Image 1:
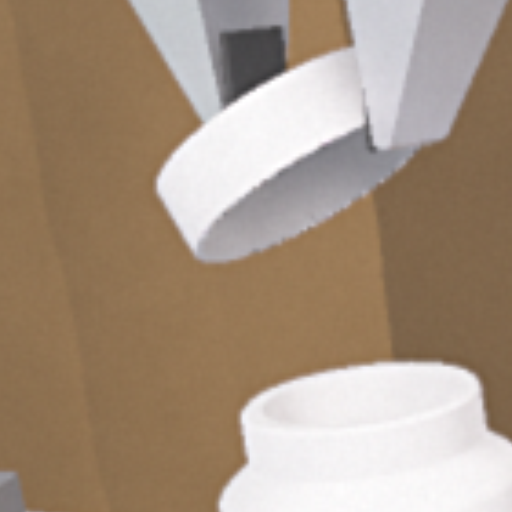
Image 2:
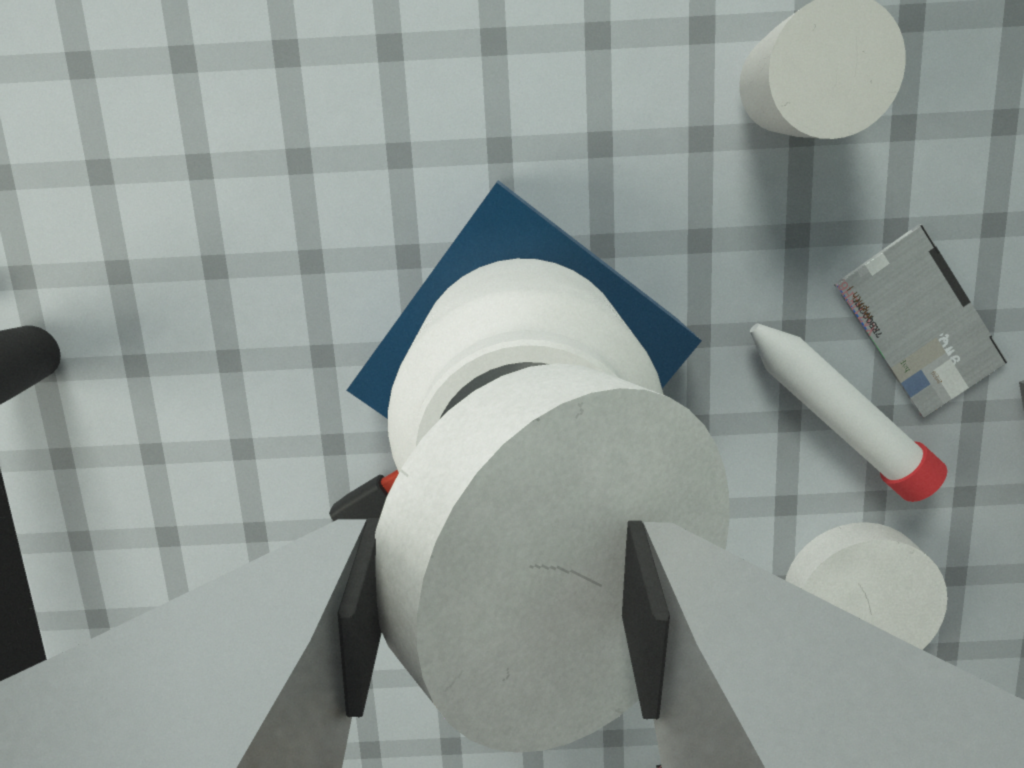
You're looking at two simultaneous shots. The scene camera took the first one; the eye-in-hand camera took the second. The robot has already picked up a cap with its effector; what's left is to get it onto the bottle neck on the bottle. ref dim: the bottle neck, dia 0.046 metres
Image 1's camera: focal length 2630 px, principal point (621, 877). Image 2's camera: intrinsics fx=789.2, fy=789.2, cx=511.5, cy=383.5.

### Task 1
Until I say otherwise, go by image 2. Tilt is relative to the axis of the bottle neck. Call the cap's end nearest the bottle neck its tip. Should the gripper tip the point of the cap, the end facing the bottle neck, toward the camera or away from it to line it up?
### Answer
Away from it

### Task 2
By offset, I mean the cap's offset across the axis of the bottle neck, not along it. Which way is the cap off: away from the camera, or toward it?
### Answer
toward

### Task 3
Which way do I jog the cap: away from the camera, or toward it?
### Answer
away

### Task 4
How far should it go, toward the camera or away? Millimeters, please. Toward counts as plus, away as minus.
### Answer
-3.2 mm

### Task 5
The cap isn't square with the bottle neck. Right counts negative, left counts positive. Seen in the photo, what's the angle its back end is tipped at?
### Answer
-32.1°
